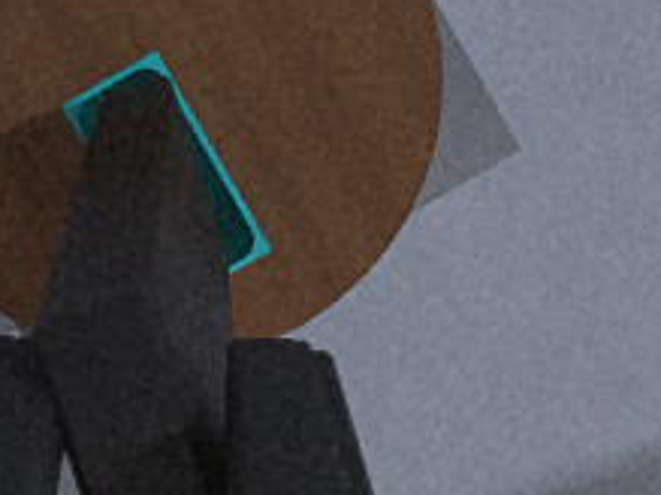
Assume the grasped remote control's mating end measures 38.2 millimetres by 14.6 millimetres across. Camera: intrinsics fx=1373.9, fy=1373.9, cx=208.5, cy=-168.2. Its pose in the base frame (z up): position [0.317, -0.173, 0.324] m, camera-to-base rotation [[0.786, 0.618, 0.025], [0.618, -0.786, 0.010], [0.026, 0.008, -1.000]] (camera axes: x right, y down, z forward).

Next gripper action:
Twist the grasped remote control 12.0 deg anticlockwise, as seen from its rear end. Then slide it straight in.
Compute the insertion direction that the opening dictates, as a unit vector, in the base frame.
[0.00, 0.00, -1.00]
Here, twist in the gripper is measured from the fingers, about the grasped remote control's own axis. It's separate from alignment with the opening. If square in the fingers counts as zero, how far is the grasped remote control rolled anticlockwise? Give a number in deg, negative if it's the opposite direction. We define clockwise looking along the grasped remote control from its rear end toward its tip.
19.1
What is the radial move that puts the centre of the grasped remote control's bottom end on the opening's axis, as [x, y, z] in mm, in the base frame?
[0.8, -0.1, 0.0]
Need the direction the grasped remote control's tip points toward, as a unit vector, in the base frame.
[0.00, 0.02, -1.00]
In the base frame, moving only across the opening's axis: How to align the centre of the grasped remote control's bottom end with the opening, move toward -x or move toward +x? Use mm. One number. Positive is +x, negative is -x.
0.8
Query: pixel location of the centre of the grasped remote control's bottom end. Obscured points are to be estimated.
(163, 176)
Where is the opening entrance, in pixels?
(166, 178)
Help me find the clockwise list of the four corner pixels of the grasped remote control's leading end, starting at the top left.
(106, 99), (164, 80), (220, 252), (163, 271)
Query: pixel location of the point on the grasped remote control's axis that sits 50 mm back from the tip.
(157, 264)
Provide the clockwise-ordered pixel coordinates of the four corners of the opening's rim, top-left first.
(69, 108), (153, 59), (262, 247), (179, 296)
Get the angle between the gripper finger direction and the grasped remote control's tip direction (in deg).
1.2 deg
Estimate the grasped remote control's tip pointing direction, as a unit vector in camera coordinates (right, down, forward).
[-0.01, -0.03, 1.00]
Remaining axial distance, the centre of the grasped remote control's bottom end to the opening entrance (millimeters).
Hard to tell when looking along the axis: about 0 to 8 mm. A look from the side would settle it.
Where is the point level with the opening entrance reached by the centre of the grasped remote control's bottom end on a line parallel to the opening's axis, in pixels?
(163, 175)
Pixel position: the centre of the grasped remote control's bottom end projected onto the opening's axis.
(166, 178)
